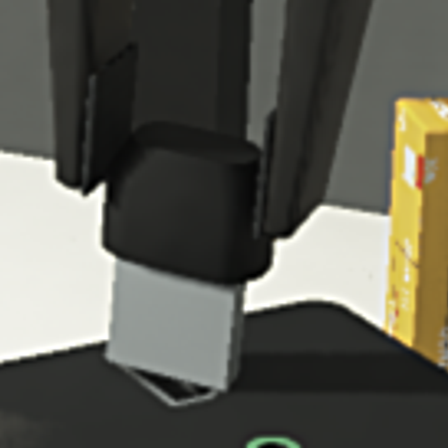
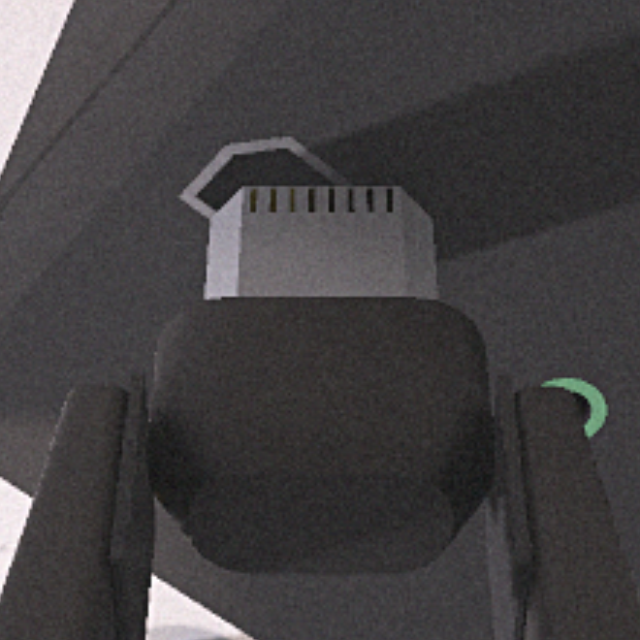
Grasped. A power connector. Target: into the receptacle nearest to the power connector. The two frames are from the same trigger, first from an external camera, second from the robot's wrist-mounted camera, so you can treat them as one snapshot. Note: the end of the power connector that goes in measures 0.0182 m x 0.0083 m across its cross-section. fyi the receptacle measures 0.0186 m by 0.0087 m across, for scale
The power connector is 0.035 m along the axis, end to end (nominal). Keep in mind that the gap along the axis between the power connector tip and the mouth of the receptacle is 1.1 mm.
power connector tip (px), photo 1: (176, 364)
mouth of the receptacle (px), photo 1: (169, 372)
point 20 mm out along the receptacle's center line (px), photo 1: (174, 243)
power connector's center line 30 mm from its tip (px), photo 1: (193, 176)
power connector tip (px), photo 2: (321, 226)
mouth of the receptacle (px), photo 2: (315, 226)
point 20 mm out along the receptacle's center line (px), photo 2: (293, 367)
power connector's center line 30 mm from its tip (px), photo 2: (320, 472)
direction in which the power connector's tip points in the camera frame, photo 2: [0.00, -0.64, 0.77]
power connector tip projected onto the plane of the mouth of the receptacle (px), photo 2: (322, 219)
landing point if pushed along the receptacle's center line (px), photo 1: (175, 371)
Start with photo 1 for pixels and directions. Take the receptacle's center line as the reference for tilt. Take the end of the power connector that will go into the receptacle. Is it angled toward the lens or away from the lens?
Away from the lens
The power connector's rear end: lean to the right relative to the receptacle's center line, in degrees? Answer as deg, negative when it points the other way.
3
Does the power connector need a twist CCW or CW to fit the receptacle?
It needs a 39° twist CW.
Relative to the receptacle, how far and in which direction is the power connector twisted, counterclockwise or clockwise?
It's twisted 39° counterclockwise.
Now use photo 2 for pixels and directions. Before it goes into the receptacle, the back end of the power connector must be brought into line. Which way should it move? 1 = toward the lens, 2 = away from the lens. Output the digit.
1
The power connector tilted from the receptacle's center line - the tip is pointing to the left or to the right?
left
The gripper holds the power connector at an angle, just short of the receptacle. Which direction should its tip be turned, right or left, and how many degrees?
Right, 5 degrees
